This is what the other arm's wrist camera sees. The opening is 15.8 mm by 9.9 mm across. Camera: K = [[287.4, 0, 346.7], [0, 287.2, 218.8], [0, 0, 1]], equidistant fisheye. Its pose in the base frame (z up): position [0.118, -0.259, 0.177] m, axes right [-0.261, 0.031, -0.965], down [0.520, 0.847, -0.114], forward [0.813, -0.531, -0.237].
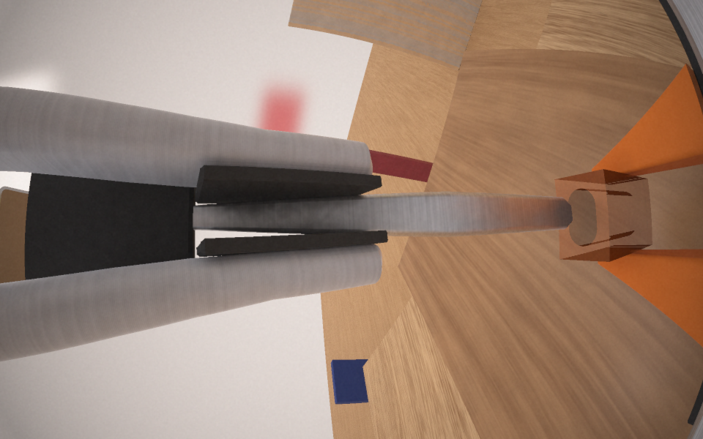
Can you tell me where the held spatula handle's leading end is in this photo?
(569, 213)

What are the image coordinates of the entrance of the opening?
(582, 217)

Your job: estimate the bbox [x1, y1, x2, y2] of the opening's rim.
[567, 188, 596, 246]

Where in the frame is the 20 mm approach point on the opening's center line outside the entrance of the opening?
(540, 220)

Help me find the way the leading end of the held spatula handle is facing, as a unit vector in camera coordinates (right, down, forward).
[0.97, -0.02, 0.25]

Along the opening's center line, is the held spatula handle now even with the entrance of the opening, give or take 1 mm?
Yes

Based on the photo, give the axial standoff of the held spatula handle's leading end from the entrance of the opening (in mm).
0 mm

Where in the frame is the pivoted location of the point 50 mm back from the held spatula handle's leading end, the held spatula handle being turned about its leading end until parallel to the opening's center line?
(420, 220)

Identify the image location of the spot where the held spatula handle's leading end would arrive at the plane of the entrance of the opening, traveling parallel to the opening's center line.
(570, 213)

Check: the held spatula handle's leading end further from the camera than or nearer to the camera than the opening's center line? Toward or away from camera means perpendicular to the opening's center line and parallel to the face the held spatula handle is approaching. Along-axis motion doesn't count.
Further

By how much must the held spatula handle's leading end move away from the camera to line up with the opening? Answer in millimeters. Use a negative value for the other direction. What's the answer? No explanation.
-4

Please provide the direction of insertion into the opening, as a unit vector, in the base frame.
[-0.10, -0.12, -0.99]

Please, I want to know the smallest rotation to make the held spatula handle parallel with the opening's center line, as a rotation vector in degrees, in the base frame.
[0, 2, 0]

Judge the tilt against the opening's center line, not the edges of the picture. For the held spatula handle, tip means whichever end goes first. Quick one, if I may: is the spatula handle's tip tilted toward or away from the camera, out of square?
Away

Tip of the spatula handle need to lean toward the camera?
Yes

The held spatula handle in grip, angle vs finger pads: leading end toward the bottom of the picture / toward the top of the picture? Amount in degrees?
Down, 3°

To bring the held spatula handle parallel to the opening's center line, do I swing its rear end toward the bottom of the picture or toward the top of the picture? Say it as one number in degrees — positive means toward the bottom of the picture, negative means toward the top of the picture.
1

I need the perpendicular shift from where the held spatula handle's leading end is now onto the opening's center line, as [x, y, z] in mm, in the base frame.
[-3.0, 3.3, -0.1]

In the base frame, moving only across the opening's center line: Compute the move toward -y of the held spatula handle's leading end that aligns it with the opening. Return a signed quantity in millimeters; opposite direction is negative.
-3
